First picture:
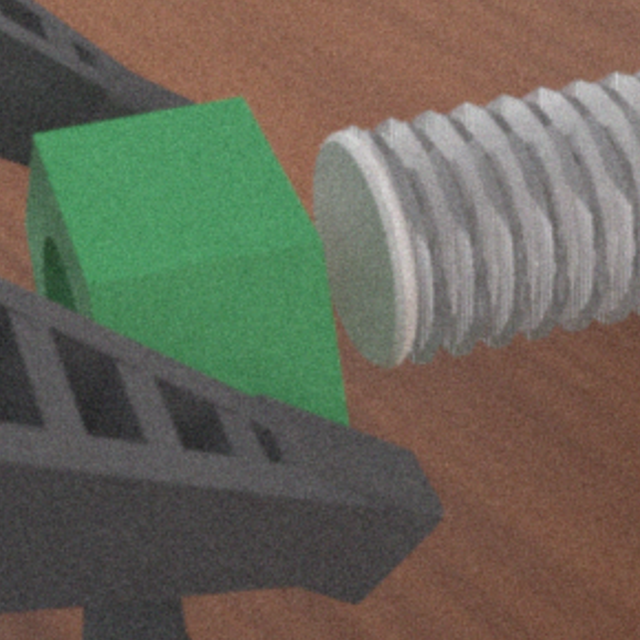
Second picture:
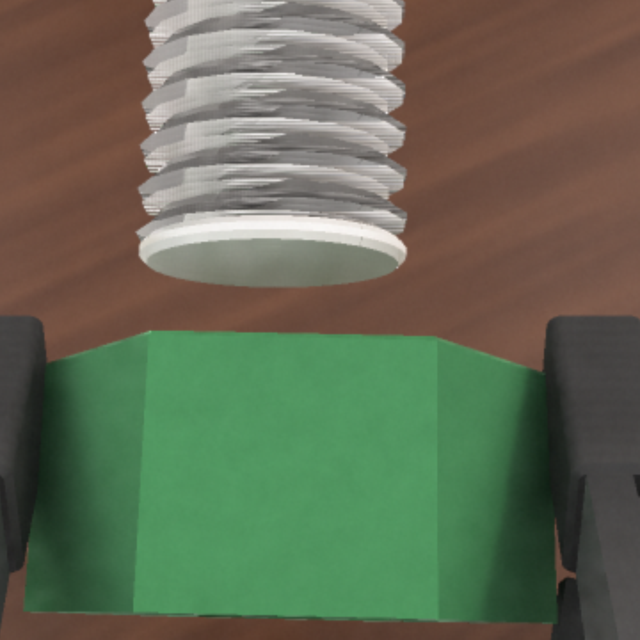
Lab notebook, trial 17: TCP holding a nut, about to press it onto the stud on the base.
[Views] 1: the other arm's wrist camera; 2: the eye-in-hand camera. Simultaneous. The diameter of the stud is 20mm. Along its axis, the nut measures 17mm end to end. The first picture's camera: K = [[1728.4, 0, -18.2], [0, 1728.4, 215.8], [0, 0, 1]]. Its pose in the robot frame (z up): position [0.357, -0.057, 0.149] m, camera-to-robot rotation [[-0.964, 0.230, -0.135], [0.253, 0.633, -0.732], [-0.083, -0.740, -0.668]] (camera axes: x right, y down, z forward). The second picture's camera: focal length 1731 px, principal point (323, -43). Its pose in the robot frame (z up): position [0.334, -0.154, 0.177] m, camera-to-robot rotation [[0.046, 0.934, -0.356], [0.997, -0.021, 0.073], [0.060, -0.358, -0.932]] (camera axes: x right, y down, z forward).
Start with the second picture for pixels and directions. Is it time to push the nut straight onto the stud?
Not yet. Shift the nut 2 mm to the left and 4 mm toward the viewer. Then push it straight on.
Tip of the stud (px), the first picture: (352, 252)
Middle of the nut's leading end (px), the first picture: (278, 322)
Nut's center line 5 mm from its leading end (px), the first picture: (218, 334)
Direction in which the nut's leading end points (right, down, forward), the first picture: [0.98, -0.18, 0.09]
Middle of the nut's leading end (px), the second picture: (296, 367)
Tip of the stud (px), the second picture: (272, 264)
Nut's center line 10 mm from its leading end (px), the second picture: (292, 511)
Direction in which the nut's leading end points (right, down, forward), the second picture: [0.02, -0.93, 0.36]
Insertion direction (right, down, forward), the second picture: [0.00, -0.93, 0.36]
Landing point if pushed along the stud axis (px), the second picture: (297, 275)
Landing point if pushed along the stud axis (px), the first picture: (358, 305)
